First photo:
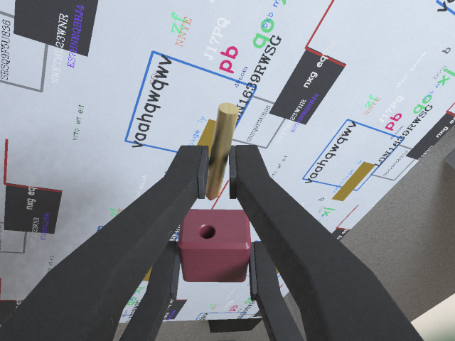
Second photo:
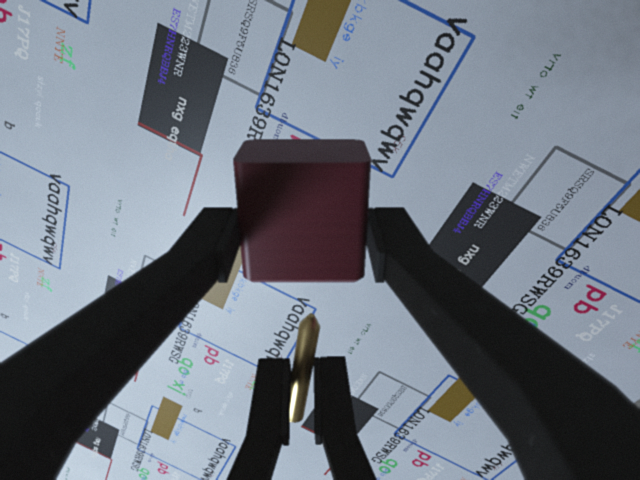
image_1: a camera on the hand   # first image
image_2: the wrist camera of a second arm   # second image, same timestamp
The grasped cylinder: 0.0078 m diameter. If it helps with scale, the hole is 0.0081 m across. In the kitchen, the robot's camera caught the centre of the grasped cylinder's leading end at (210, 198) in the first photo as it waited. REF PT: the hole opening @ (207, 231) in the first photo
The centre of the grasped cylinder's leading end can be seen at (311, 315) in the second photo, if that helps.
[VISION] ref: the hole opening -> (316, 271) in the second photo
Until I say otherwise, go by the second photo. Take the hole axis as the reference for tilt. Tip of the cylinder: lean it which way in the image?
Left
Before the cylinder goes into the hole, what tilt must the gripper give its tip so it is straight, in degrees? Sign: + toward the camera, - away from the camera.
-2°
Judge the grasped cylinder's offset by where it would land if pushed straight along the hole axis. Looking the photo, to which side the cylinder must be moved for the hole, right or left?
Right
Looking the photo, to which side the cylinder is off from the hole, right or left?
Left
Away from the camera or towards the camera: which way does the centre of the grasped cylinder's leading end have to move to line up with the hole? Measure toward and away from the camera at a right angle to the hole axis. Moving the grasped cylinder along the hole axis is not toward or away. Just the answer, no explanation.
towards
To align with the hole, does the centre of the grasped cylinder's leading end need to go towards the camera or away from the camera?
towards
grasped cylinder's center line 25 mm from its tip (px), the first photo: (218, 160)
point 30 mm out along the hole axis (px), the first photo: (206, 193)
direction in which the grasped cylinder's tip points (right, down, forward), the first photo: [-0.16, 0.73, 0.66]
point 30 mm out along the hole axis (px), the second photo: (316, 344)
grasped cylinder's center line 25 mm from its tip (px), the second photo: (302, 367)
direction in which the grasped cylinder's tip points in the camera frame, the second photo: [0.14, -0.88, -0.46]
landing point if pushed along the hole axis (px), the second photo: (311, 264)
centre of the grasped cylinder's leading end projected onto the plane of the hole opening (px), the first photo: (210, 224)
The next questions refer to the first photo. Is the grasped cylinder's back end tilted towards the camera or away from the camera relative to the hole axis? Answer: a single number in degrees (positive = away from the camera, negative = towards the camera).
+1
